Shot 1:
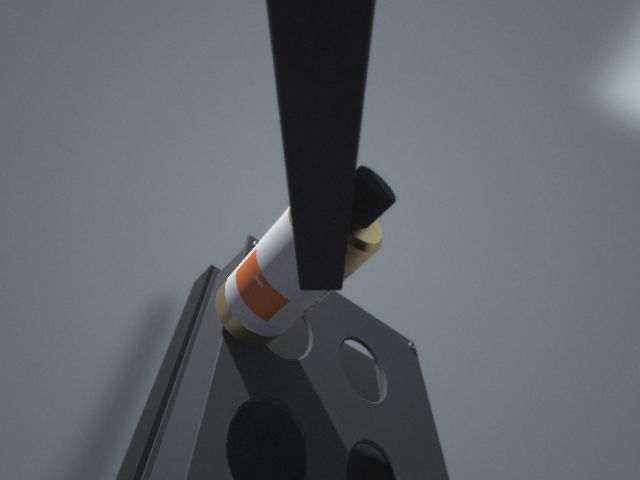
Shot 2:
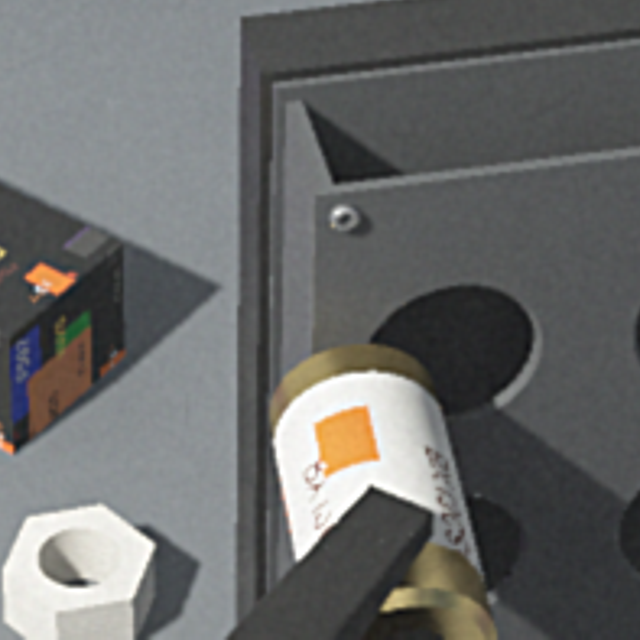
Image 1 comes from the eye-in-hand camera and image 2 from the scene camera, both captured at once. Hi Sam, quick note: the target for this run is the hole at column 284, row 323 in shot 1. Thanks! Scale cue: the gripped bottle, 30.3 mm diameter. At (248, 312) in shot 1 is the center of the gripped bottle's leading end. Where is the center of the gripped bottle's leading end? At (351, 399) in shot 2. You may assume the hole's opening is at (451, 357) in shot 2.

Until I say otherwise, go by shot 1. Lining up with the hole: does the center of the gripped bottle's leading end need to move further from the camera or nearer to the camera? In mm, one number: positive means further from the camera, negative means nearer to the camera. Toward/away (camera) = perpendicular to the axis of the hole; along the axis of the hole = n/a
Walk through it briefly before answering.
Shot 1: leading end at (248, 312), hole at (284, 323)
Shot 2: leading end at (351, 399), hole at (451, 357)
Let g be the gap along the axis, d the offset away from shot 1's camera, and s the offset downward in shot 1
s ≈ -12.8 mm
In shot 1 it looks -8.9 mm out along the axis: 0.77 g + 0.63 d + 0.03 s = -8.9
In shot 2 it looks 0.6 mm out along the axis: 0.7 g - 0.46 d + 0.55 s = 0.6
Solving: g = 1.1 mm, d = -14.9 mm
So: 14.9
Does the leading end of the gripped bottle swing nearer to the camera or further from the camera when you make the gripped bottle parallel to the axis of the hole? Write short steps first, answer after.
Leading end at (248, 312)
50 mm back along its center line: (325, 235)
If it were straight, that would be at (334, 239)
The difference has a component of 4.0 px nearer to the camera
At about 1.28 px/mm, that's 4.0 / 1.28 = 3.1 mm
Its rear end leans asin(3.1 / 50) = 4° that way, so its leading end points further from the camera
So: Nearer
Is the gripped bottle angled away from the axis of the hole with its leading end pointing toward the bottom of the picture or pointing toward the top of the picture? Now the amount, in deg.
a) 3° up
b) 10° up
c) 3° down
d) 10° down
c
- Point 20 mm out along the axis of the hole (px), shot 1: (314, 299)
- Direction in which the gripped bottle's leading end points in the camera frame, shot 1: [-0.62, 0.62, 0.49]
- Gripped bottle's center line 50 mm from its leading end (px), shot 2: (396, 603)
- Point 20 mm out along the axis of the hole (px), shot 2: (480, 431)
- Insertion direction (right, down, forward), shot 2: [-0.17, -0.54, 0.82]
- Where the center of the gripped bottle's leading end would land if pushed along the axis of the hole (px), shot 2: (349, 394)
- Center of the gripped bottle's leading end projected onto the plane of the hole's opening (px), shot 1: (246, 314)
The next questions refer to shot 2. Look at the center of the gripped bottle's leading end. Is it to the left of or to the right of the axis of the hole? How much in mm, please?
Left, 19.7 mm
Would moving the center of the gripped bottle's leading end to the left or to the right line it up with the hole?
Right
